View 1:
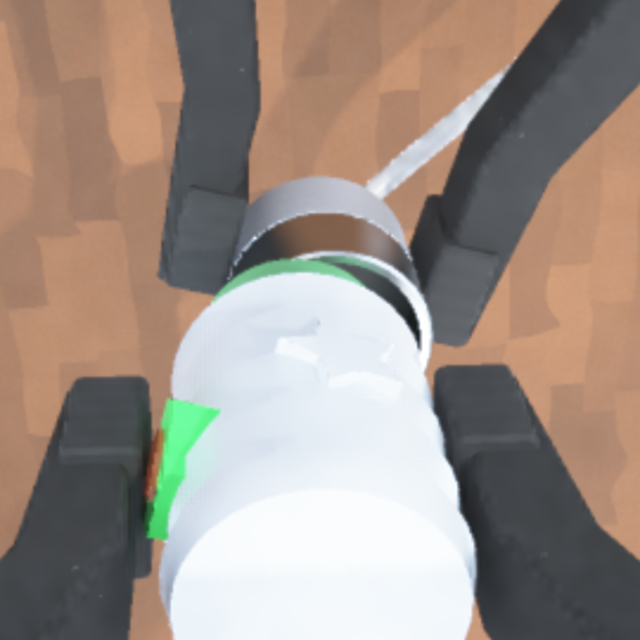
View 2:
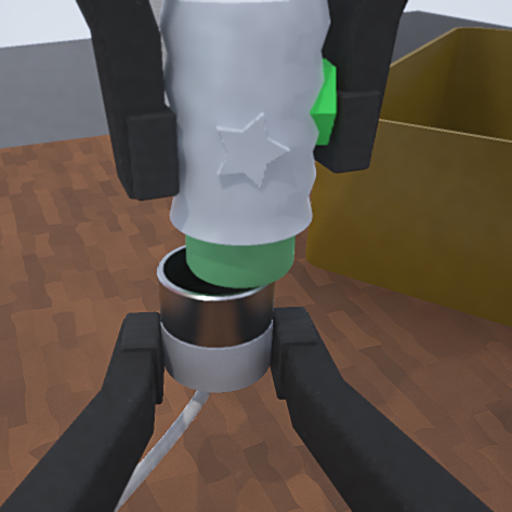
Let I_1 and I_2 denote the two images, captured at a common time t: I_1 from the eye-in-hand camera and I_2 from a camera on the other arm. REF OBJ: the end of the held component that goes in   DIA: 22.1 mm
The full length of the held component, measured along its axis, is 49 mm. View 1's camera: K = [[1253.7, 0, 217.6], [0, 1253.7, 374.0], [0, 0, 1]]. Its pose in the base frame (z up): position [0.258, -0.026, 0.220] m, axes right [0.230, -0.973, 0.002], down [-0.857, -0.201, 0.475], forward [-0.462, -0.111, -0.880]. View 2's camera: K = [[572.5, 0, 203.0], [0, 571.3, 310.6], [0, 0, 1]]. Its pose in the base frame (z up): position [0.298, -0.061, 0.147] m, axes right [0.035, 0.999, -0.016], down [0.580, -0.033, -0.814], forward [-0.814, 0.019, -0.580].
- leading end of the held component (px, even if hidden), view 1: (292, 339)
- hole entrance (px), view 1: (329, 346)
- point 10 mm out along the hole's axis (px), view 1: (335, 389)
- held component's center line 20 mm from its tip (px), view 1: (301, 429)
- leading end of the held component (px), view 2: (239, 261)
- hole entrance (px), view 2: (216, 266)
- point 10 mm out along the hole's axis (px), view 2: (215, 222)
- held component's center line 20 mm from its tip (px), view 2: (241, 168)
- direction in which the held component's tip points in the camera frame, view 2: [0.02, 0.83, 0.56]
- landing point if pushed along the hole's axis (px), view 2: (239, 267)
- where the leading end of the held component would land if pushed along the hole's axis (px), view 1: (291, 334)

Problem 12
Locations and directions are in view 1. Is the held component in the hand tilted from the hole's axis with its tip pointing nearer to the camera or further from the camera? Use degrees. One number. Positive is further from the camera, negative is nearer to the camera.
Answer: 0

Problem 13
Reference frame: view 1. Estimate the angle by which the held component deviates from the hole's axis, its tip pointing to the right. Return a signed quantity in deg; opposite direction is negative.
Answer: 0

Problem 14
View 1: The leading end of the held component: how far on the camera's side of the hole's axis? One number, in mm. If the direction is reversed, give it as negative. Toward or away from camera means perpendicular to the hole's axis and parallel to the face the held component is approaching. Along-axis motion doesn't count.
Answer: +2.4

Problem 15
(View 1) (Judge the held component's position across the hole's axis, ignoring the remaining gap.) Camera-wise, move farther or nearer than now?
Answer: Farther

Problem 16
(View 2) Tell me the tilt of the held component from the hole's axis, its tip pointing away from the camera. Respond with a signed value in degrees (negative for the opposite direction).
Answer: 0
